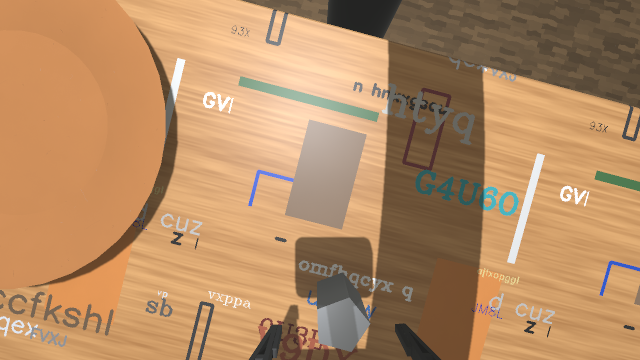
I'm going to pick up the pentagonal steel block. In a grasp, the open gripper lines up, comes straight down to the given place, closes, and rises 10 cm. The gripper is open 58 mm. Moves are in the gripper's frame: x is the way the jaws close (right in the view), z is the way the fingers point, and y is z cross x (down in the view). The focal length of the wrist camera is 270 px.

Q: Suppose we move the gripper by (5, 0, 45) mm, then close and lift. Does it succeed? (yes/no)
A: no

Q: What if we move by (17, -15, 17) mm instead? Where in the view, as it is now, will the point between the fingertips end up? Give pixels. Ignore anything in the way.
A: (365, 286)

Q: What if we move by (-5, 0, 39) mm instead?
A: (326, 294)

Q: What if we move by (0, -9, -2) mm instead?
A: (339, 313)

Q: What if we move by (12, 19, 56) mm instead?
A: (349, 309)

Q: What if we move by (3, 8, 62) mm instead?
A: (336, 291)
